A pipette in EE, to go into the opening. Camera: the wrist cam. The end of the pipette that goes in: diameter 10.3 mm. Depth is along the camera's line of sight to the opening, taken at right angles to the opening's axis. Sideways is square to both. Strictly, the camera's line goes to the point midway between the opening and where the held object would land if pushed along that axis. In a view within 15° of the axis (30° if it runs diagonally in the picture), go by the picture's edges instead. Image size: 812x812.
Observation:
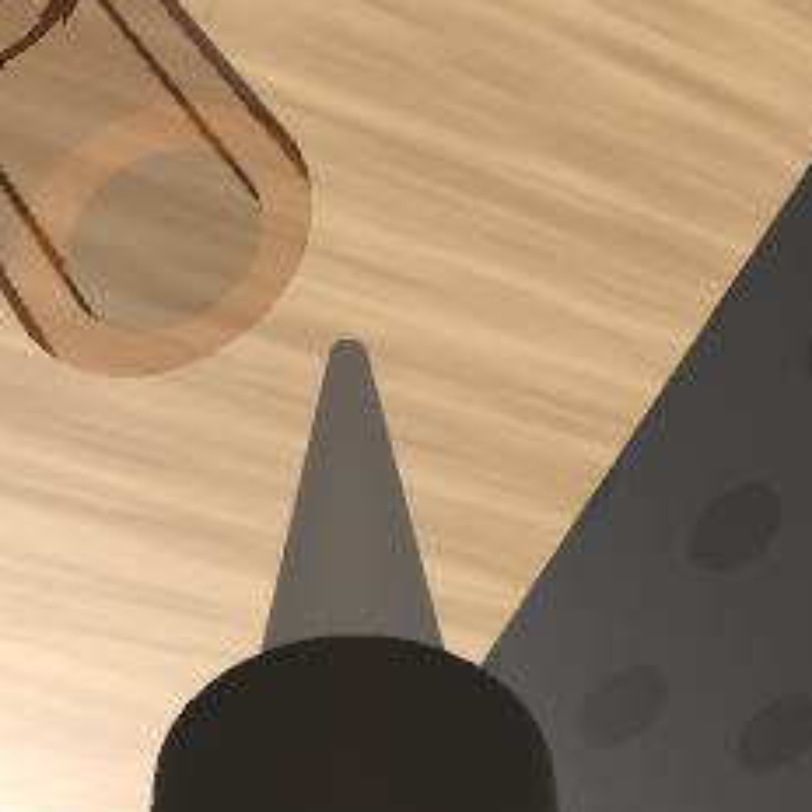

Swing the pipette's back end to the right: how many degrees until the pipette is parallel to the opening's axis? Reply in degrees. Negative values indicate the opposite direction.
19
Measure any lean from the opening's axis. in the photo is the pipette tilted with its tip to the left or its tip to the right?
right
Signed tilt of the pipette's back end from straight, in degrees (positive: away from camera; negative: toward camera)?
-15°
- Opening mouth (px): [164, 242]
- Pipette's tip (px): [348, 355]
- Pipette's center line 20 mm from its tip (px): [351, 583]
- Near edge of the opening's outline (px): [112, 174]
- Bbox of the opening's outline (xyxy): [64, 149, 262, 332]
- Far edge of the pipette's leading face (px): [357, 370]
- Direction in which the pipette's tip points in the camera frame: [-0.01, -0.53, 0.85]
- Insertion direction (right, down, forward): [-0.41, -0.53, 0.74]
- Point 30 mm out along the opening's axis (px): [393, 558]
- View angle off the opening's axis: 38°
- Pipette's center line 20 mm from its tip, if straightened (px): [522, 581]
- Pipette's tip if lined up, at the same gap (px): [264, 379]
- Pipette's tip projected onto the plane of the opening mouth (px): [244, 221]
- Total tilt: 24°
